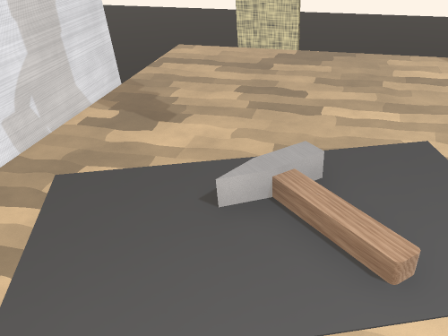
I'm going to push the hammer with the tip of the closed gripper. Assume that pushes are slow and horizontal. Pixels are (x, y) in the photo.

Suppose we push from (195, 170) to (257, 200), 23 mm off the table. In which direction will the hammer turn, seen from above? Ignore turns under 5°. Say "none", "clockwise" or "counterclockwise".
counterclockwise
